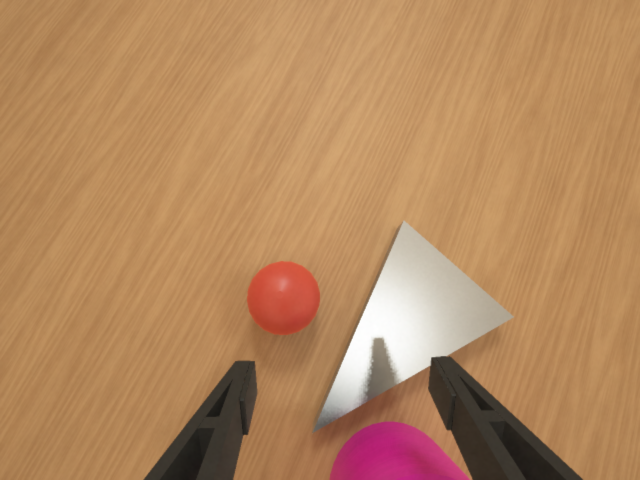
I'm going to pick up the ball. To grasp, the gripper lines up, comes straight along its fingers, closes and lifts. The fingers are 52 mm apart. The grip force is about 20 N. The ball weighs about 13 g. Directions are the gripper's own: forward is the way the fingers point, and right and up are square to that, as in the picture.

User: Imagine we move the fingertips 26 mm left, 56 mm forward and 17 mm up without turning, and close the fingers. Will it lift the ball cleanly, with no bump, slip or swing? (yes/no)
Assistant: no
